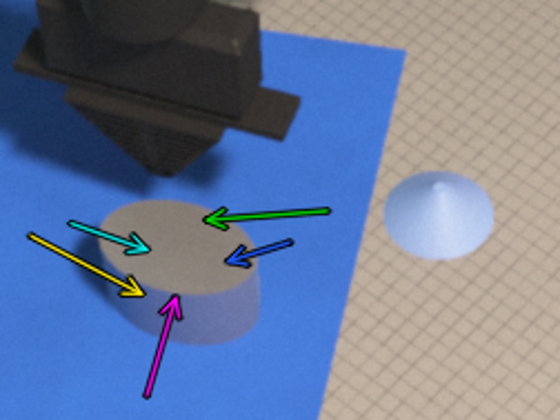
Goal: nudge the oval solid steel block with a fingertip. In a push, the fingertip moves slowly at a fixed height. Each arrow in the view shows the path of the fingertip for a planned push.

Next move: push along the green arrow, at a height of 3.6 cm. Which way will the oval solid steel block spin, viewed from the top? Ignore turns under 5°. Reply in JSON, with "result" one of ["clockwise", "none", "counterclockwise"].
{"result": "counterclockwise"}
